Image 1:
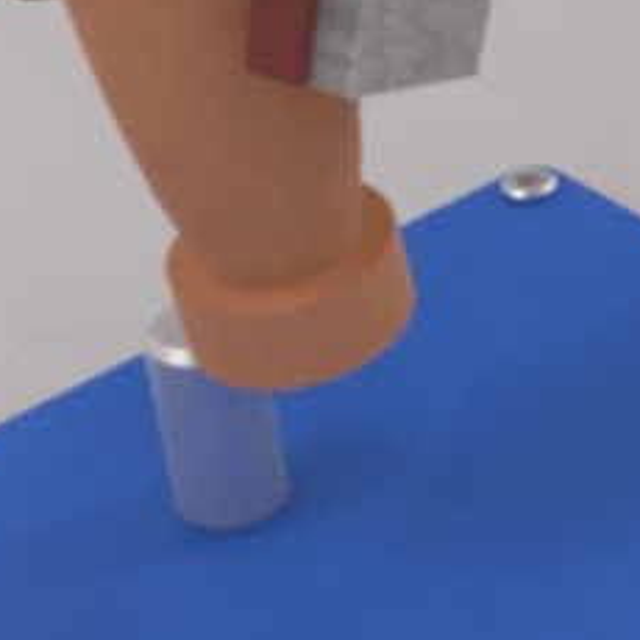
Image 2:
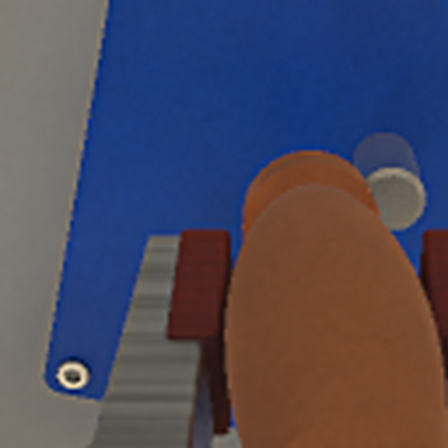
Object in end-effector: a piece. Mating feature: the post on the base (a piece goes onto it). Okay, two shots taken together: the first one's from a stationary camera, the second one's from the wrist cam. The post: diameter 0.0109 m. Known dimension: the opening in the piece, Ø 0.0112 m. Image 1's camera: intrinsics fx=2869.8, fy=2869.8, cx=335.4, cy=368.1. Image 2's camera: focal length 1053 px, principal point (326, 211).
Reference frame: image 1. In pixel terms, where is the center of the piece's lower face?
(301, 319)
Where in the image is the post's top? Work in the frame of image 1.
(200, 322)
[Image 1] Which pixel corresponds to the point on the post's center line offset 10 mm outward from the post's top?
(183, 229)
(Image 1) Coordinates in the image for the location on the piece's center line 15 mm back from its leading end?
(261, 179)
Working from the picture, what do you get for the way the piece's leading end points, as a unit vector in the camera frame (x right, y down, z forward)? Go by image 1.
[0.22, 0.78, 0.58]
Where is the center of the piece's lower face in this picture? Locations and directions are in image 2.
(309, 214)
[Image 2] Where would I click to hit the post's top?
(391, 202)
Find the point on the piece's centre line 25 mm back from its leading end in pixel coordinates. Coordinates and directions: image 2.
(318, 268)
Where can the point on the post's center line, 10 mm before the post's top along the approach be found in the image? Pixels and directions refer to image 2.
(396, 226)
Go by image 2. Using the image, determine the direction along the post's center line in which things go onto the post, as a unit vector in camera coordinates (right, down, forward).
[-0.02, -0.37, 0.93]
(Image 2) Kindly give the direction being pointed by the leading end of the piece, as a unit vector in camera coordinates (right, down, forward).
[-0.06, -0.28, 0.96]
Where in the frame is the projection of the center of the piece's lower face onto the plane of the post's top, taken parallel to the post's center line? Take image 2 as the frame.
(309, 203)
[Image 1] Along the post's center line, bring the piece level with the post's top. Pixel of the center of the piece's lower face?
(308, 362)
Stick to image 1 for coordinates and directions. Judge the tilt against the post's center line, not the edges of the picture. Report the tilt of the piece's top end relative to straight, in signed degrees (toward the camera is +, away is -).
+2°
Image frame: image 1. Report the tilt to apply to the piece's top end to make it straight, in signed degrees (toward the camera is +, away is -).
-2°
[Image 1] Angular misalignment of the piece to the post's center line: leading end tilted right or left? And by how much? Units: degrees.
6° right
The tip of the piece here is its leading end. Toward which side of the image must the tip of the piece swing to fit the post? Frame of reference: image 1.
Left
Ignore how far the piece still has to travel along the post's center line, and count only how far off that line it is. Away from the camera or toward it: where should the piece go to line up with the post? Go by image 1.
Away from it
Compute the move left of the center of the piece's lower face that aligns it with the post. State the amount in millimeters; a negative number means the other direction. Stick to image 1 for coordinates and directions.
9.0
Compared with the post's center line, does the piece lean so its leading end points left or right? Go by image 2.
Left
